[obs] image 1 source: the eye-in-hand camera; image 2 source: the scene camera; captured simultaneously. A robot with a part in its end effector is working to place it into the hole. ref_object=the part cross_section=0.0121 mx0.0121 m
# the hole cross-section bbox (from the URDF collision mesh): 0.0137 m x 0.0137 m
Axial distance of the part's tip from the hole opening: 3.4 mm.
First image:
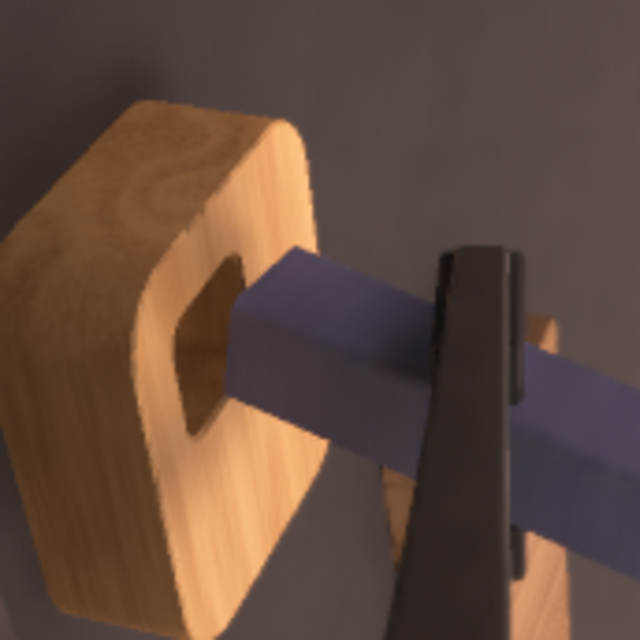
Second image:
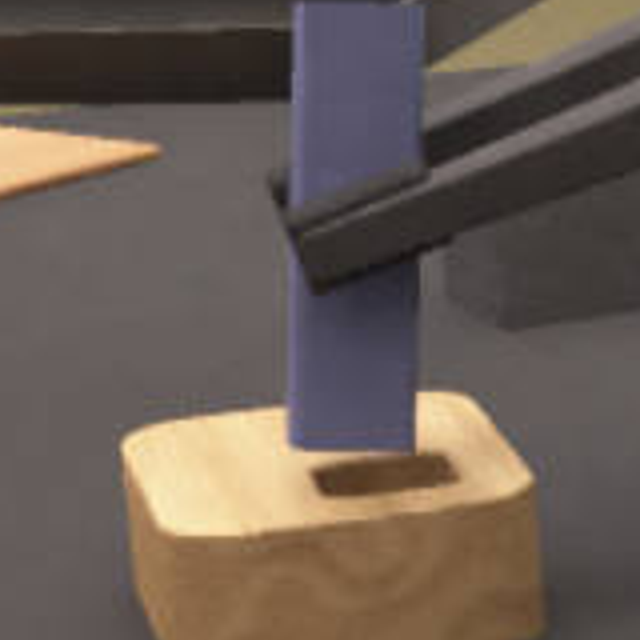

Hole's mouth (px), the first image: (215, 346)
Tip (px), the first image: (262, 320)
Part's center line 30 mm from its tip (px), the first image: (544, 443)
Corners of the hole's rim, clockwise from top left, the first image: (237, 246), (254, 357), (193, 447), (171, 333)
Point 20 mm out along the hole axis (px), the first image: (413, 382)
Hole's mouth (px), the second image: (386, 473)
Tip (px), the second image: (350, 447)
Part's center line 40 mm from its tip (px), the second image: (358, 40)
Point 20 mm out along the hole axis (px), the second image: (368, 276)
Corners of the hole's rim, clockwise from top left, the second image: (306, 465), (441, 448), (466, 481), (328, 499)
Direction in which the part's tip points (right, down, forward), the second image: [-0.02, 1.00, 0.05]
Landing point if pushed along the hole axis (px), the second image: (353, 480)
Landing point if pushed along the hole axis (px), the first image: (229, 314)
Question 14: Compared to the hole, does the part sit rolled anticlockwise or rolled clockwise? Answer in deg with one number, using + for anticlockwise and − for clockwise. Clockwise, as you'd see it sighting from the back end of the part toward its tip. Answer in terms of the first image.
-4
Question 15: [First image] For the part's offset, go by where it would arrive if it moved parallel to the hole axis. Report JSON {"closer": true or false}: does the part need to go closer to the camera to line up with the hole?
{"closer": true}
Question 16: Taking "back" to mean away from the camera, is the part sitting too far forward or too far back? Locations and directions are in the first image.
too far back
